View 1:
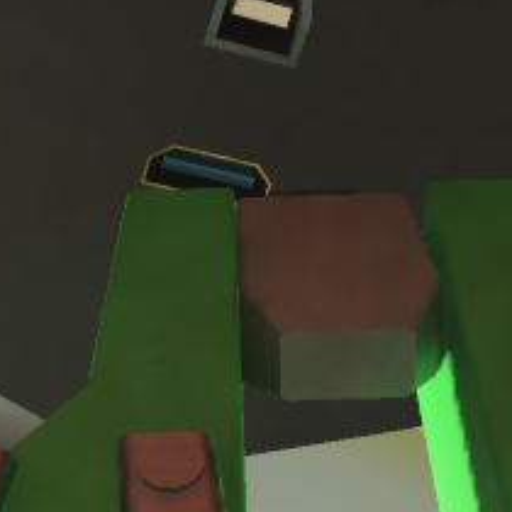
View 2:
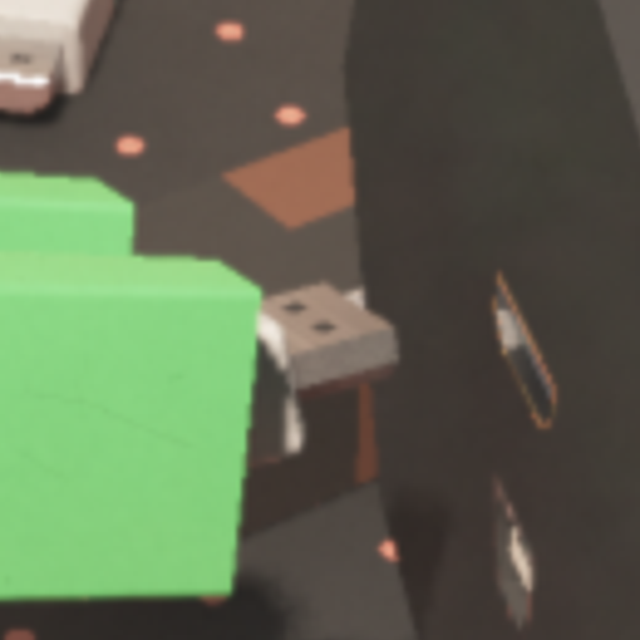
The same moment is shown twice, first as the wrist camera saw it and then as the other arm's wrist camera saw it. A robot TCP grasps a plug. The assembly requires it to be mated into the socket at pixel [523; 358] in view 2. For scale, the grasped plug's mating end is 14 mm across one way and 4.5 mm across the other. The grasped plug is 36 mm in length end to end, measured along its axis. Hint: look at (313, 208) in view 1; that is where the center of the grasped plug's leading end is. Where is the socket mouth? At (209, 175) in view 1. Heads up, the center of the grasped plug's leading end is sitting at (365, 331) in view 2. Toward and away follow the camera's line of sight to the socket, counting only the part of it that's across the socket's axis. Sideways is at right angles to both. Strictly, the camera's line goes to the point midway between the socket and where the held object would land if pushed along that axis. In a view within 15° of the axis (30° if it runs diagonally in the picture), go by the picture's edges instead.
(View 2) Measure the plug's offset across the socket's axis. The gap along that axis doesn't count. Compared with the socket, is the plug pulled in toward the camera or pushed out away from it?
Pushed out
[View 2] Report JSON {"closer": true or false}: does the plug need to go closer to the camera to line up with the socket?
{"closer": true}
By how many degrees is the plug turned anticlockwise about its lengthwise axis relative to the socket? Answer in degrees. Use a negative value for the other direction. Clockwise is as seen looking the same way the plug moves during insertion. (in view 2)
19
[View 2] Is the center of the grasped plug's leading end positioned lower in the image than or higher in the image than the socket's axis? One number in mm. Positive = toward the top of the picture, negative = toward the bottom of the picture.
3.5
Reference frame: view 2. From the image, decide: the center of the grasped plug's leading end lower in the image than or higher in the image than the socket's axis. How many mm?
higher, 3.5 mm
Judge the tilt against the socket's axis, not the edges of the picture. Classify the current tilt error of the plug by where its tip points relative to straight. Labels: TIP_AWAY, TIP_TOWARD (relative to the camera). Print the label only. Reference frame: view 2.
TIP_AWAY
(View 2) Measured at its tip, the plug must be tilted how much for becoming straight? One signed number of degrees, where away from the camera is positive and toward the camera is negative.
-6°
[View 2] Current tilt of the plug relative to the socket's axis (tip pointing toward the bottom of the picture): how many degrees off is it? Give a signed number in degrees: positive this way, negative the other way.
-8
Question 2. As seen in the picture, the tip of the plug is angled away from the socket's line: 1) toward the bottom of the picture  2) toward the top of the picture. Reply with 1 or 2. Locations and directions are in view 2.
2
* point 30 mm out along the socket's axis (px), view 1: (254, 308)
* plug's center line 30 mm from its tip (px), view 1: (340, 332)
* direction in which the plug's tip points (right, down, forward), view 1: [-0.02, -0.39, 0.92]
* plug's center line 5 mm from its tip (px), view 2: (305, 347)
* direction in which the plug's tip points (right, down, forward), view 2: [0.89, -0.31, 0.34]
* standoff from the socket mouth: 9.7 mm
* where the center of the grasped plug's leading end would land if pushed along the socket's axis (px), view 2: (486, 316)
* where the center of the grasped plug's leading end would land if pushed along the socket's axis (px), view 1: (295, 172)
